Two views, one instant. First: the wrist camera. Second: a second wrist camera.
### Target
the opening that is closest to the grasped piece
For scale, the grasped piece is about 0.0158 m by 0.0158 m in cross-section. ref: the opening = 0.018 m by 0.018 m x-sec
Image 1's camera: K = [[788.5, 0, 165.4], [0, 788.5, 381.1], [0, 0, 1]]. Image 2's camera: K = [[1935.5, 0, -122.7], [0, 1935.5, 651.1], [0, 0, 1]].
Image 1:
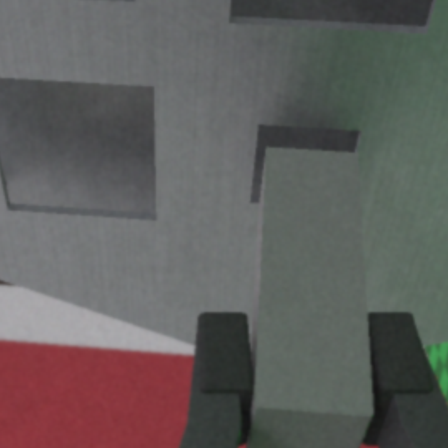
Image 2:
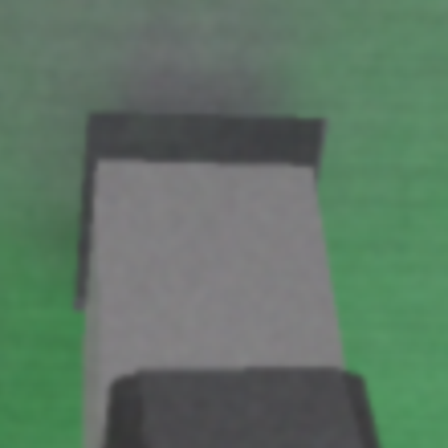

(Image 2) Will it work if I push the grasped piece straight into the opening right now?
Yes. It's lined up and straight, so slide it straight in.
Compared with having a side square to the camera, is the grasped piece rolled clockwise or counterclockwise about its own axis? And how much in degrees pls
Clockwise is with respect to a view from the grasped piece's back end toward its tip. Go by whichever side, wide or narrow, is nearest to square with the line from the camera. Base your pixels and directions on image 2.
Clockwise, 9.3°
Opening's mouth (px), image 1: [302, 168]
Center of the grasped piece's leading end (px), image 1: [305, 184]
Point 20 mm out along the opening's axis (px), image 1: [302, 246]
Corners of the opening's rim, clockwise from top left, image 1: [258, 124], [362, 130], [343, 209], [249, 202]
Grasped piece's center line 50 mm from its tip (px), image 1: [305, 414]
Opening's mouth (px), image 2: [195, 219]
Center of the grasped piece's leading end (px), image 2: [193, 252]
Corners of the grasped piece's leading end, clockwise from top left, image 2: [97, 158], [311, 164], [283, 341], [84, 334]
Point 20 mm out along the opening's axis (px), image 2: [207, 370]
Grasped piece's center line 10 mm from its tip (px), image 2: [199, 327]
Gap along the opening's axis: 4.0 mm
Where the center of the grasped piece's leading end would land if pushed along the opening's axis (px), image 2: [191, 224]
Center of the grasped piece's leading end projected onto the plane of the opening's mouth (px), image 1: [305, 170]
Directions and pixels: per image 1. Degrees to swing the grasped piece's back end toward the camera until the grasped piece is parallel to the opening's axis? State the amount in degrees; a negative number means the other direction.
0.0
